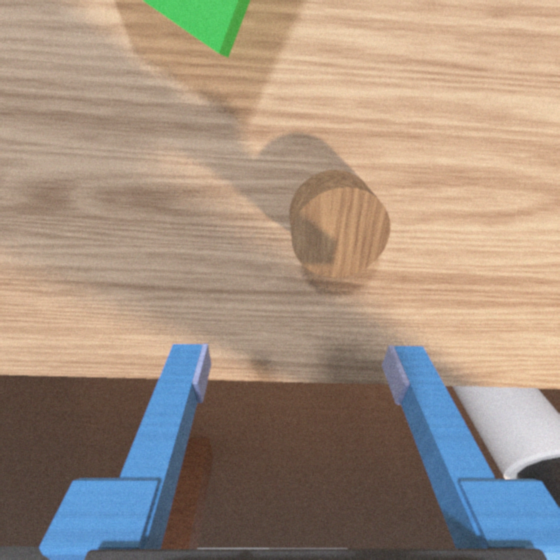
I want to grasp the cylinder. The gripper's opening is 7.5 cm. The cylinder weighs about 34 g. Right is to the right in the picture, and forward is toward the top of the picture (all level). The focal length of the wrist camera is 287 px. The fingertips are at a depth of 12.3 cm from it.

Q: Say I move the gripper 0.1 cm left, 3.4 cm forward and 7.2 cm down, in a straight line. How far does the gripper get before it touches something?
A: About 5.0 cm
